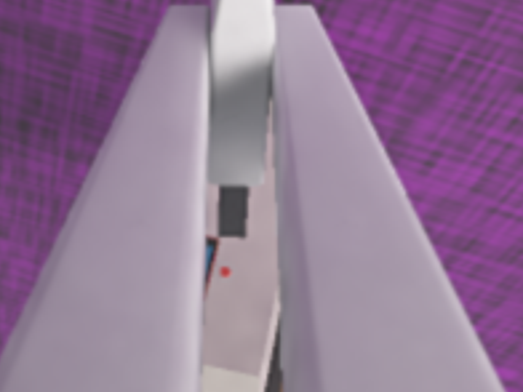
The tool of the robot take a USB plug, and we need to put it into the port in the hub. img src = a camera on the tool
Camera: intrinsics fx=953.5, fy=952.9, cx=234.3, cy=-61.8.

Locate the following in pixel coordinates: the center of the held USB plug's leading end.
[231, 211]
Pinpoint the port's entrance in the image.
[198, 267]
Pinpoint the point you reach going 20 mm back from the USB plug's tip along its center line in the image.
[237, 113]
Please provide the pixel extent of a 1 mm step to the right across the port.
5.4
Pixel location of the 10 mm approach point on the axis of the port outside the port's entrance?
[195, 240]
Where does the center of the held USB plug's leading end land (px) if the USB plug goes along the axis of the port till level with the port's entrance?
[236, 292]
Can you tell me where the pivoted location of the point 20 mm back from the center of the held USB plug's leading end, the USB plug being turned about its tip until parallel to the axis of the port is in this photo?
[227, 140]
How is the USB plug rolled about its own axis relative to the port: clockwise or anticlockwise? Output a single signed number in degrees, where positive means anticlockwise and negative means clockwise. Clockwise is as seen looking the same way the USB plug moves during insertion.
13
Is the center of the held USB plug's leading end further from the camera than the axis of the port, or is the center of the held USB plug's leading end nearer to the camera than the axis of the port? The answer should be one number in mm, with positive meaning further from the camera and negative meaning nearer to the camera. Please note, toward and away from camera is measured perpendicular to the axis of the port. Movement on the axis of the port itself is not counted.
-5.7
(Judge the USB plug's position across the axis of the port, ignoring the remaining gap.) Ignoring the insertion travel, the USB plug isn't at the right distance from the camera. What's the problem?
It's too close to the camera.
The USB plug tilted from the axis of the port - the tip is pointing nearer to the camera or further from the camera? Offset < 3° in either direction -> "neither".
Nearer
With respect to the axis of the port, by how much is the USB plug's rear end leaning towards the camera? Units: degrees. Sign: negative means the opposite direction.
-15
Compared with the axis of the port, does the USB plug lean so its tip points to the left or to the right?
Left
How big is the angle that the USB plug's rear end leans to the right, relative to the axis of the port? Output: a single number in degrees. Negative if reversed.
6
